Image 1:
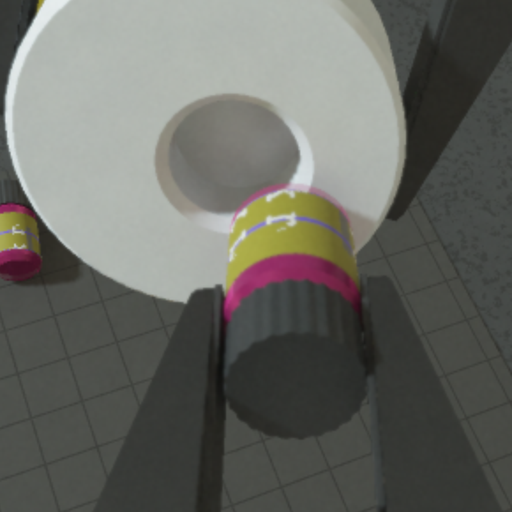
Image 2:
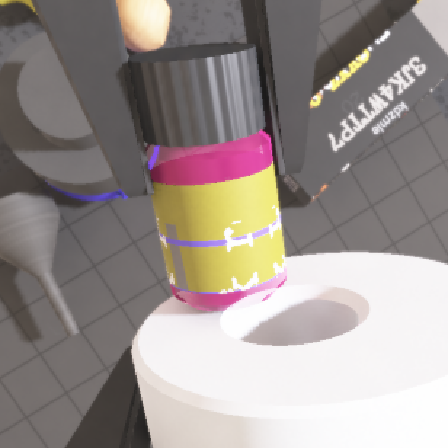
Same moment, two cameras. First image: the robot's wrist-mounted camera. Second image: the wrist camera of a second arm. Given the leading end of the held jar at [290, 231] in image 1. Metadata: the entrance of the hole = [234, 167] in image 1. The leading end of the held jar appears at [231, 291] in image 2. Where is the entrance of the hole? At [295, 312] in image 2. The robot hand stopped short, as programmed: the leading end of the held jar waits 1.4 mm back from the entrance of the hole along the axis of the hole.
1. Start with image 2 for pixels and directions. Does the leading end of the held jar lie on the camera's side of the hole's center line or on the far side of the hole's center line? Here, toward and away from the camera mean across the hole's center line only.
Far side

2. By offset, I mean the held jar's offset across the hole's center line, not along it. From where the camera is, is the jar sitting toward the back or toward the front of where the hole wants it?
back

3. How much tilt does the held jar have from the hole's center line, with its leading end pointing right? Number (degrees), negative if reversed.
1

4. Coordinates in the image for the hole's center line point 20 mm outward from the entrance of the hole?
[282, 197]

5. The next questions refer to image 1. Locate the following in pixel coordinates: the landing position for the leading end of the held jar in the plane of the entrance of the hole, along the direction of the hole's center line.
[290, 226]

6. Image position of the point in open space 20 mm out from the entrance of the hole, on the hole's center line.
[228, 237]

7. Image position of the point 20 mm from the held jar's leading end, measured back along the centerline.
[293, 300]

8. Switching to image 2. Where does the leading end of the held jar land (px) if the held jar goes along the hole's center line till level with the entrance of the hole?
[232, 298]

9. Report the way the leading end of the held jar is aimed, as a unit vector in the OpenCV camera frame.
[0.08, 0.85, 0.51]

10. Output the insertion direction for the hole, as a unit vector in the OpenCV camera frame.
[0.07, 0.87, 0.48]

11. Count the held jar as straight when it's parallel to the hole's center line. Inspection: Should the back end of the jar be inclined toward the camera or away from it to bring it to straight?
The back end should be inclined 2° away from the camera.

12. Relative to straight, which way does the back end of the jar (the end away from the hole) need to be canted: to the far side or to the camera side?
Far side

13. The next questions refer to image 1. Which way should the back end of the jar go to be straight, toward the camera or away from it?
Away from the camera, by 2°.

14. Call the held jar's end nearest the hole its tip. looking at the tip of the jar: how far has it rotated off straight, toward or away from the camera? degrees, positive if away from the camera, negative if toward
+2°
